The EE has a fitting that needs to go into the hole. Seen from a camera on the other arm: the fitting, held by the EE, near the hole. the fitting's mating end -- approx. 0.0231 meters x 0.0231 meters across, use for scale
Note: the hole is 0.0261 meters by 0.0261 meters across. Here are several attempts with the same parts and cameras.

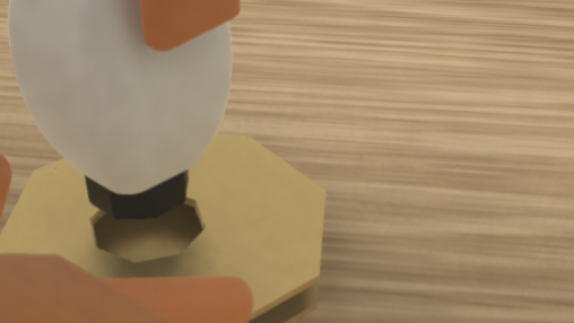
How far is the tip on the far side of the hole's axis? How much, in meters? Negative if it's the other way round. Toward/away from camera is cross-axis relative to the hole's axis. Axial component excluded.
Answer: 0.0025

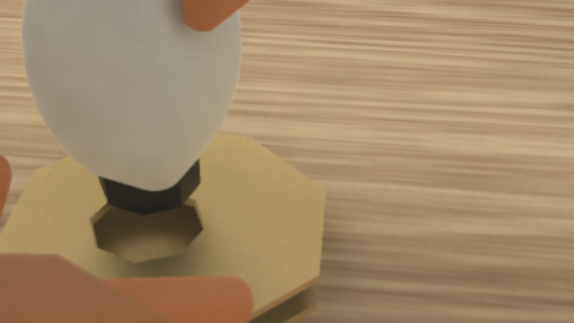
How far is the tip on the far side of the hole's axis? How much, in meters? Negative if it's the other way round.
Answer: 0.0052

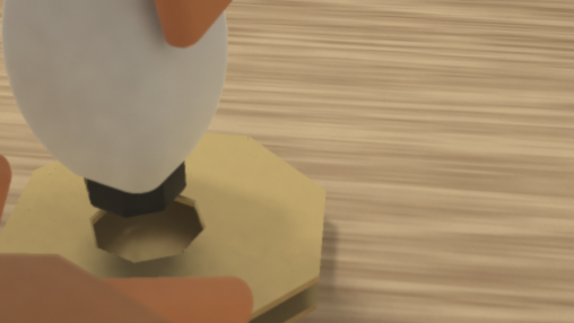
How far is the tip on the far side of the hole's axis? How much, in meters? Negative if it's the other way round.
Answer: 0.0033

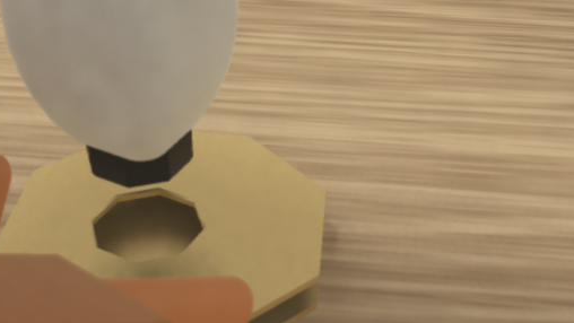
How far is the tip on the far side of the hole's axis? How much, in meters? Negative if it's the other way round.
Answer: 0.0000

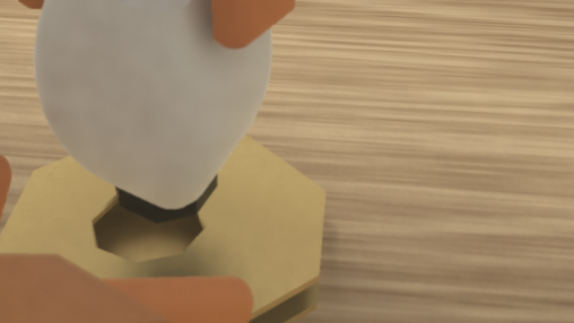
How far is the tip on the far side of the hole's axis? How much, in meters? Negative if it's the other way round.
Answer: -0.0015

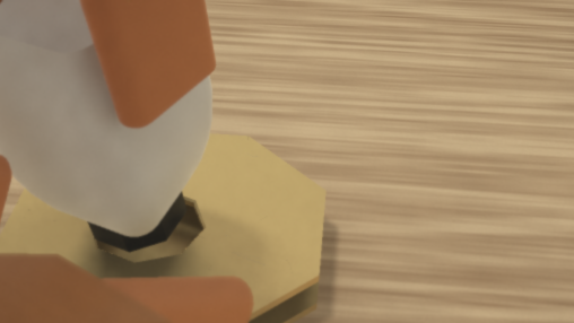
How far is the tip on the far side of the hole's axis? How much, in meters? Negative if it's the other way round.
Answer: 0.0004

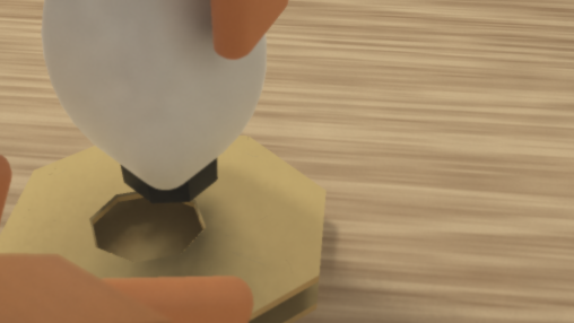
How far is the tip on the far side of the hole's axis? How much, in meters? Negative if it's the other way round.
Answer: 0.0108

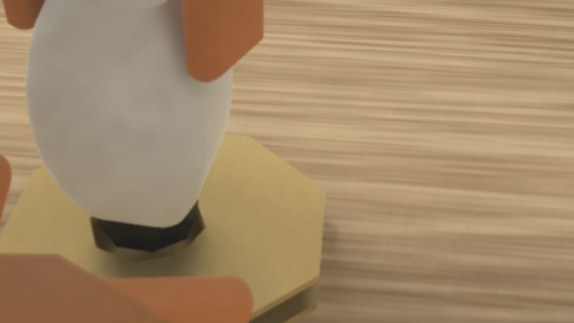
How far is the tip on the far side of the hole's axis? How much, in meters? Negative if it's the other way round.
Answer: 0.0005
